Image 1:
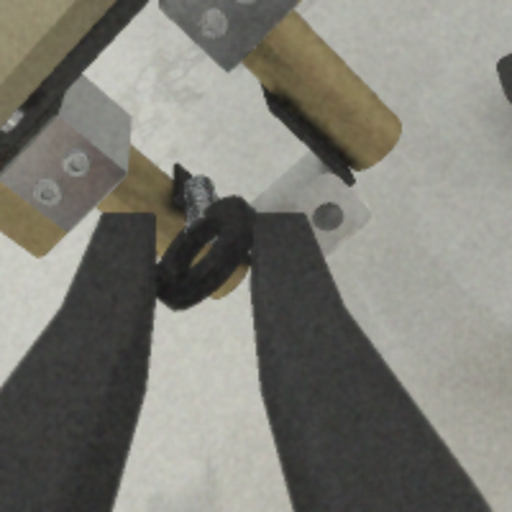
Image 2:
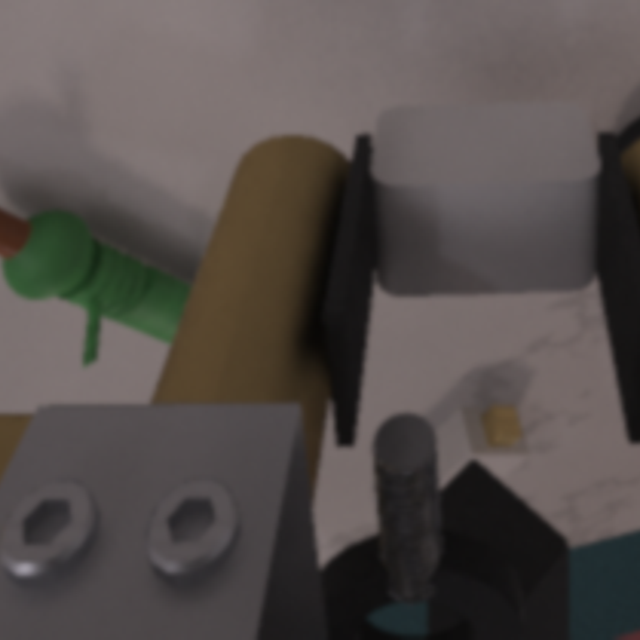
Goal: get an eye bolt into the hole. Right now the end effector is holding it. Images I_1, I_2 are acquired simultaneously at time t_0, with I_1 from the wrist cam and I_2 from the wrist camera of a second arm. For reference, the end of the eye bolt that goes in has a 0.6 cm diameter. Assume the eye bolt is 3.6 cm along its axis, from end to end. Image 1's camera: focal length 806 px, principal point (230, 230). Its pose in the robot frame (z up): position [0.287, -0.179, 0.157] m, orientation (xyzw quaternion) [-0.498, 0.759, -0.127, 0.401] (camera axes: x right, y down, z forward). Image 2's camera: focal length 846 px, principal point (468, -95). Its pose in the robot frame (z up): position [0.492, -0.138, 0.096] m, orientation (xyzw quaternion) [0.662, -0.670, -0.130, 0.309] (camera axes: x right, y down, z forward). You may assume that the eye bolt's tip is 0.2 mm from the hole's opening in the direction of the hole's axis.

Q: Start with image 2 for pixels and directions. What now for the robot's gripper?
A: Move the eye bolt 13 mm right and 23 mm away from the camera. Then push it straight in.
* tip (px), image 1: (199, 188)
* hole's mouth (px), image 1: (328, 217)
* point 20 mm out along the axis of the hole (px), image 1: (343, 265)
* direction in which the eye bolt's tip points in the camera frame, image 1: [-0.06, -0.45, 0.89]
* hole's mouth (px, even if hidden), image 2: (530, 258)
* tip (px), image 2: (404, 440)
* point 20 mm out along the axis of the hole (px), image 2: (527, 389)
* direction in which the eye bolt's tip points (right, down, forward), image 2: [-0.02, -0.94, -0.35]
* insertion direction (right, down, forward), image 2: [-0.01, -0.95, -0.32]
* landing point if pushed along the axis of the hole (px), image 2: (404, 438)
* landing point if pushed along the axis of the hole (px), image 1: (199, 188)

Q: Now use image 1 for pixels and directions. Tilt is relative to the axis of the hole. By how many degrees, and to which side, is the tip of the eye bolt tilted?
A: 2° to the left

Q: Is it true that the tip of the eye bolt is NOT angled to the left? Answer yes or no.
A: no
